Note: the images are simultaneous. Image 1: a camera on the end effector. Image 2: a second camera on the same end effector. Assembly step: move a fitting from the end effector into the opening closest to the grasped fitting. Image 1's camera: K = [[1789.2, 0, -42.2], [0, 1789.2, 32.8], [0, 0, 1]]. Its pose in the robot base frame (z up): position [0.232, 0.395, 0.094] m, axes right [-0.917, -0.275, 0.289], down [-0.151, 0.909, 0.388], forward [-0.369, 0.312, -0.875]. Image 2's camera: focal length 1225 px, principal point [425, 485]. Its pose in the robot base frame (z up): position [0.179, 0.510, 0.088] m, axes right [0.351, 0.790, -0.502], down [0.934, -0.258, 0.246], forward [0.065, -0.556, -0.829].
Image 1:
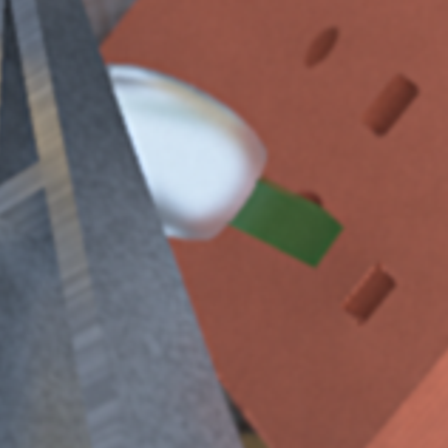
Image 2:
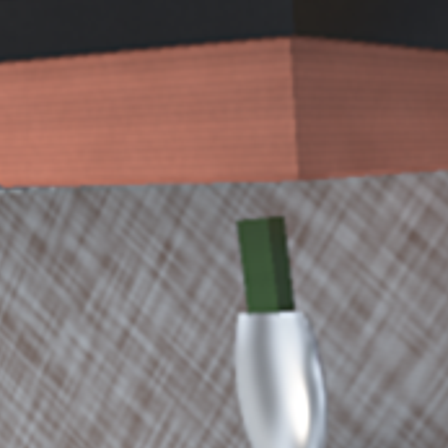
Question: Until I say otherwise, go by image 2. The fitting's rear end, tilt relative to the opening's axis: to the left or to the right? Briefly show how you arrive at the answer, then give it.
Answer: Tip at [260, 217]
20 mm back along its center line: [286, 429]
If it were straight, that would be at [274, 428]
The difference has a component of 11.6 px to the right
At about 10.38 px/mm, that's 11.6 / 10.38 = 1.1 mm
Its rear end leans asin(1.1 / 20) = 3° that way, so its tip points to the left
Answer: right
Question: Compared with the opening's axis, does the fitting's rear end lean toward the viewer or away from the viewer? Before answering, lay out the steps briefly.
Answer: Tip at [260, 217]
20 mm back along its center line: [286, 429]
If it were straight, that would be at [274, 428]
The difference has a component of 2.1 px toward the viewer
At about 2.25 px/mm, that's 2.1 / 2.25 = 0.9 mm
Its rear end leans asin(0.9 / 20) = 3° that way, so its tip points away from the viewer
Answer: toward
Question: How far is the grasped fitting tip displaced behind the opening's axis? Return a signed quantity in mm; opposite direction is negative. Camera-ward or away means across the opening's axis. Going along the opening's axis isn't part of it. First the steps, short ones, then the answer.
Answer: Image 2: tip at [260, 217], opening at [242, 179]
Image 1: tip at [322, 239], opening at [369, 294]
Let g be the gap along the axis, d the offset away from image 2's camera, and s the offset to the right in image 2
s ≈ 1.4 mm
In image 2 it looks 3.5 mm out along the axis: 1.0 g - 0.02 d = 3.5
In image 1 it looks -1.5 mm across the axis (down is positive): -0.74 d + 0.67 s = -1.5
Solving: g = 3.6 mm, d = 3.3 mm
Answer: 3.3
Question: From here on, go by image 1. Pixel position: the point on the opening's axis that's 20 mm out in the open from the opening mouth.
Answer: [174, 170]
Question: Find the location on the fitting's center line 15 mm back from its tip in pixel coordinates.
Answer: [168, 159]
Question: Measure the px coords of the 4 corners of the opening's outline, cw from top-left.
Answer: [376, 263], [396, 283], [361, 326], [342, 305]
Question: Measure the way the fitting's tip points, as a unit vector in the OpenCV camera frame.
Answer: [0.79, 0.42, 0.45]
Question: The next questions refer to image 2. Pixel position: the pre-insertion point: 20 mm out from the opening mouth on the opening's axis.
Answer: [257, 399]
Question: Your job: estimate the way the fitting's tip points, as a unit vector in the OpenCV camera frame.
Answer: [-0.10, -0.97, -0.23]
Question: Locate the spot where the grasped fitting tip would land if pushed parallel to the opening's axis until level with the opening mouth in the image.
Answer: [257, 177]
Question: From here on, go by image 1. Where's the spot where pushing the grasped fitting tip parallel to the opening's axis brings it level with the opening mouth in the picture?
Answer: [354, 260]
